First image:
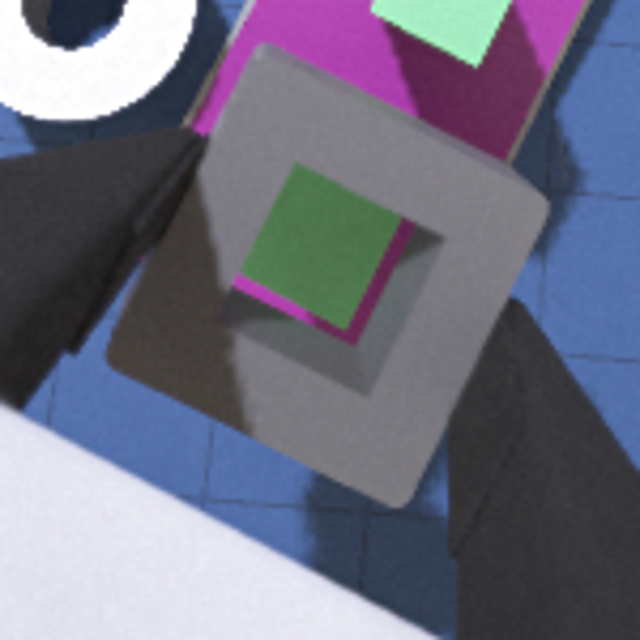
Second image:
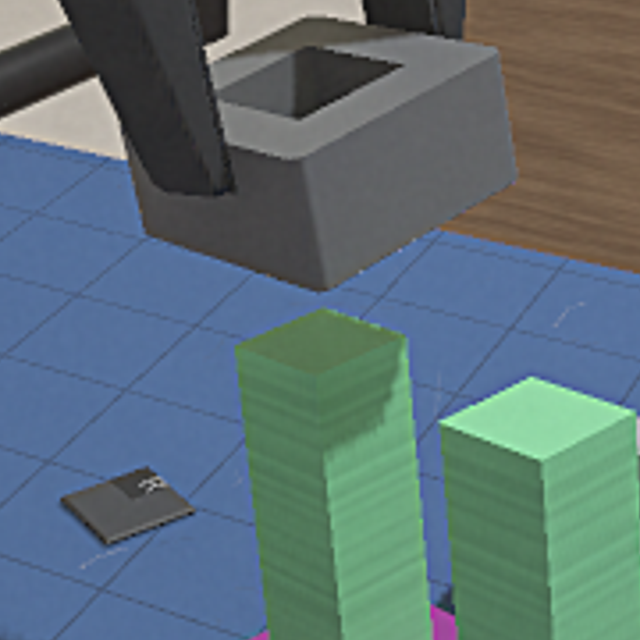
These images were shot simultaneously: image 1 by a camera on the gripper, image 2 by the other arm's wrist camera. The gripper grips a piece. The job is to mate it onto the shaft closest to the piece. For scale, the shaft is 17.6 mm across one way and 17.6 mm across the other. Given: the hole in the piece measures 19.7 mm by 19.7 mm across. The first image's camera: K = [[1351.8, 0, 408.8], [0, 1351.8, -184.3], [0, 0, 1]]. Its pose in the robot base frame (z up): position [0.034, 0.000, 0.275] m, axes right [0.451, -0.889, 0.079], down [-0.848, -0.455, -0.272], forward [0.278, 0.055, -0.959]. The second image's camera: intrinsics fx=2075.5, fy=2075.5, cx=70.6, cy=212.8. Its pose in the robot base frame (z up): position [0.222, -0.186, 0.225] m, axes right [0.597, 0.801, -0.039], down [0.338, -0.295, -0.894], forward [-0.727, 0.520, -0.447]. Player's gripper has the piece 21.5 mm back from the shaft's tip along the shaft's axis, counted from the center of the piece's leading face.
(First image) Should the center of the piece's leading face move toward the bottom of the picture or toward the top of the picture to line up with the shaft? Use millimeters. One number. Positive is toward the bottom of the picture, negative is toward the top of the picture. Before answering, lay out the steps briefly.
Leading end at (323, 241), shaft at (319, 244)
Gap along the axis ≈ 21.5 mm
Pushed straight on, it lands at (331, 215)
Its miss has a component of 29.2 px toward the top of the picture
Scale that way ≈ 7.19 px/mm
Offset = 29.2 / 7.19 = 4.1 mm
Answer: 4.1
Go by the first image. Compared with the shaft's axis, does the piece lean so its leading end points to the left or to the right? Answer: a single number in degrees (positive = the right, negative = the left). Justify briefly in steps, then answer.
Leading end at (323, 241)
10 mm back along its center line: (327, 260)
If it were straight, that would be at (318, 256)
The difference has a component of 8.9 px to the right
At about 8.29 px/mm, that's 8.9 / 8.29 = 1.1 mm
Its back end leans asin(1.1 / 10) = 6° that way, so its leading end points to the left
Answer: -6
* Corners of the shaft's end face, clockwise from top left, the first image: (293, 159), (402, 216), (345, 330), (235, 271)
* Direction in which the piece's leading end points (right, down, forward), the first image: [-0.11, 0.09, 0.99]
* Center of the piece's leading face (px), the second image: (327, 207)
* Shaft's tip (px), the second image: (319, 340)
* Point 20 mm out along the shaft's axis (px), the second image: (306, 211)
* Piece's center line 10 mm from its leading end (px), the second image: (315, 142)
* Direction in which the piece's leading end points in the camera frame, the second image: [0.22, 0.89, 0.39]
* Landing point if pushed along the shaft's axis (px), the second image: (341, 346)
